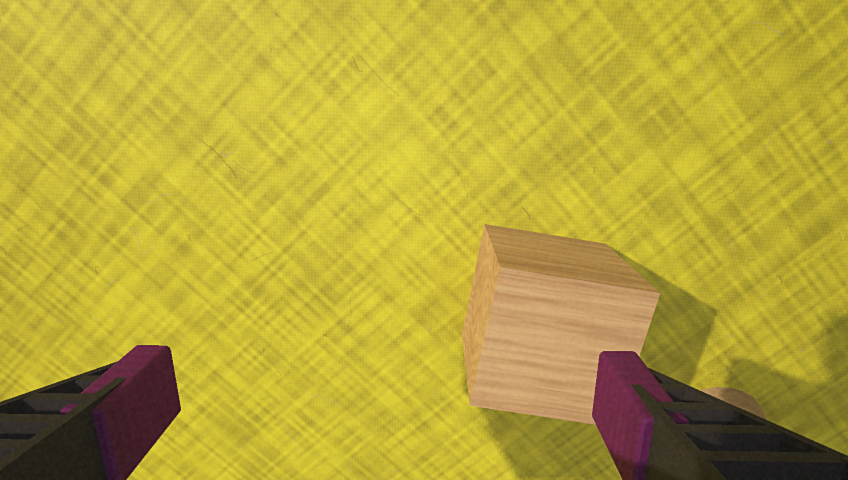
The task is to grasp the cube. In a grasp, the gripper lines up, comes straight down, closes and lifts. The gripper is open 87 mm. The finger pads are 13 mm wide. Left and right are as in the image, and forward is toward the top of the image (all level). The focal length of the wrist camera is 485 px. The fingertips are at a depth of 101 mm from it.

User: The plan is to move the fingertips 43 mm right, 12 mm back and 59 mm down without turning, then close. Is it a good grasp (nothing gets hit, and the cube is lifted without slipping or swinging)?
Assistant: Yes

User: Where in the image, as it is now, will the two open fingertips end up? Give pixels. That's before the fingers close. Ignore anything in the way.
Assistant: (401, 311) and (666, 314)

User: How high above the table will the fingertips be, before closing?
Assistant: 19 mm

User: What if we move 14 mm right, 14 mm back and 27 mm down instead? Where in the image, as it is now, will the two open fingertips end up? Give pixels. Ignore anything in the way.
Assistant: (285, 366) and (609, 370)
